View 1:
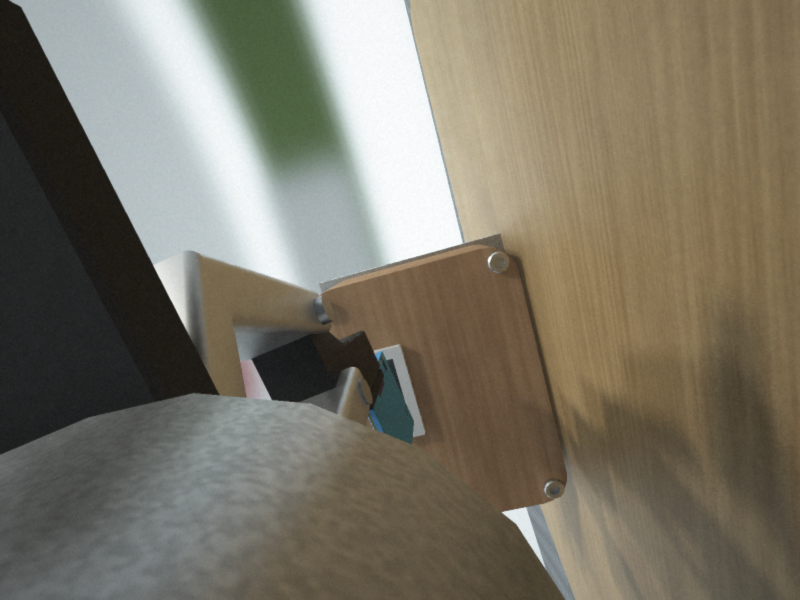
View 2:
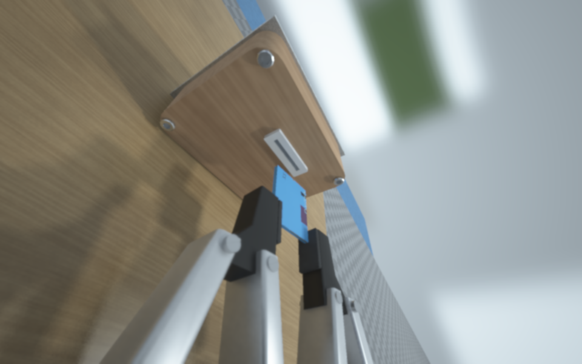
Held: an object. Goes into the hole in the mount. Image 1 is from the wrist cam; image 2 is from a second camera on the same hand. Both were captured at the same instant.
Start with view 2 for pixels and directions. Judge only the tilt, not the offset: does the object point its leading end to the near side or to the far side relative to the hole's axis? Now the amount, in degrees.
0.3° to the far side
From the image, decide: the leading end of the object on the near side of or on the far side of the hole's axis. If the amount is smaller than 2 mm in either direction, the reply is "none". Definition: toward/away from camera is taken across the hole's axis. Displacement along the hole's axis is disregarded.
far side
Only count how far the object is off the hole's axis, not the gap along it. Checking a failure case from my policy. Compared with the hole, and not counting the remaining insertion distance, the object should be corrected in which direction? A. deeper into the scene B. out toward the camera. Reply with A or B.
B
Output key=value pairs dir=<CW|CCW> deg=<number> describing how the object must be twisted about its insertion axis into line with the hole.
dir=CW deg=7.9
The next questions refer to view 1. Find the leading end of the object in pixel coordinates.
(395, 387)
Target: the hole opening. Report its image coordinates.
(399, 394)
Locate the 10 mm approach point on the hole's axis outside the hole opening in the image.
(396, 406)
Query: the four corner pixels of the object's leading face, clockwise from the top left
(375, 353), (382, 350), (414, 421), (407, 423)
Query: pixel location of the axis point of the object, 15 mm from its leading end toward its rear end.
(390, 408)
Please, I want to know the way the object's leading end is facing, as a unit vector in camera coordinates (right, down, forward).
[0.07, -0.17, 0.98]
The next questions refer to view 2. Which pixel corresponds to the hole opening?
(287, 156)
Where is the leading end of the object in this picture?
(290, 179)
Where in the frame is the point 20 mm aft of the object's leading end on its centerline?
(290, 209)
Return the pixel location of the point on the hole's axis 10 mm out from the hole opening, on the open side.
(286, 168)
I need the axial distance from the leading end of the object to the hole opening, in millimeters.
11.4
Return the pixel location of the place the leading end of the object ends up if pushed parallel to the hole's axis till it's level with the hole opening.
(290, 165)
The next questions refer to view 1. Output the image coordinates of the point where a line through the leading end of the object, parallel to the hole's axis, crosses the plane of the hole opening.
(398, 374)
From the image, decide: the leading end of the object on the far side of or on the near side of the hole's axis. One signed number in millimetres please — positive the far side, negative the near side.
-6.5
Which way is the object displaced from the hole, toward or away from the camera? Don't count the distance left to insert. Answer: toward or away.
toward
